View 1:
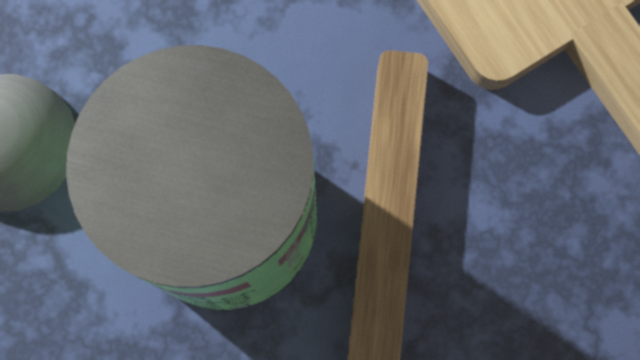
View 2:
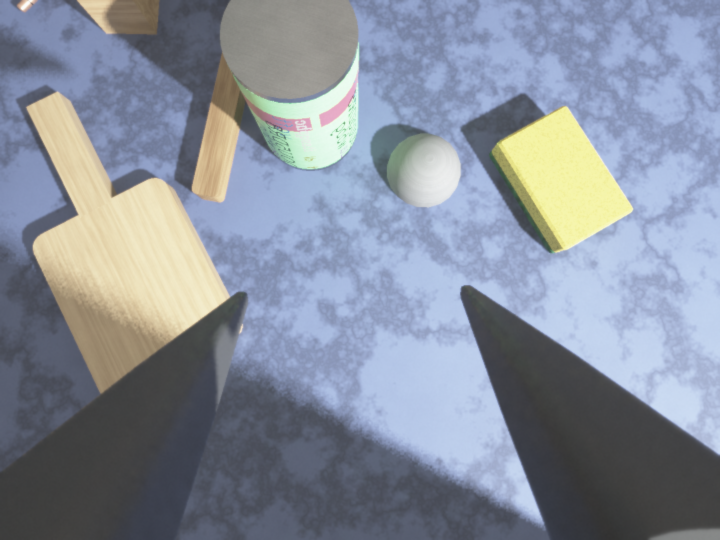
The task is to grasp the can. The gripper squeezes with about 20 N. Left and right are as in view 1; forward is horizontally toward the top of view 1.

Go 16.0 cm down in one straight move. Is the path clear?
Yes
